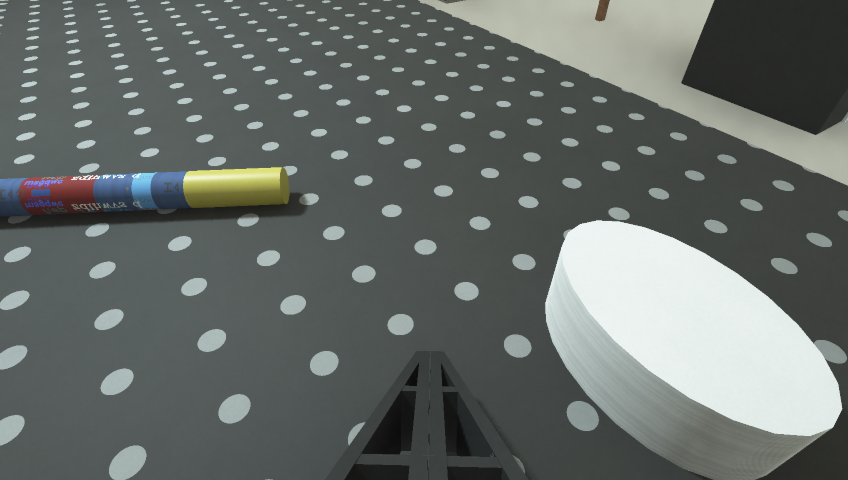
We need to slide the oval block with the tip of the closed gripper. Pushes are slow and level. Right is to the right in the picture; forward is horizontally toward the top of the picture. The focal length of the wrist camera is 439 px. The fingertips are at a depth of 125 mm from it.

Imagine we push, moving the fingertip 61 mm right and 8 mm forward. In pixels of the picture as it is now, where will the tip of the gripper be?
[633, 345]

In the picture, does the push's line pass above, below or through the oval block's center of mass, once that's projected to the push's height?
Through it

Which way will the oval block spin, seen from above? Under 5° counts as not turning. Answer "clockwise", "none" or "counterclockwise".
none

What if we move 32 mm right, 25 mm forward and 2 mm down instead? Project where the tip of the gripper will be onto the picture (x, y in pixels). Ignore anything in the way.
[524, 305]
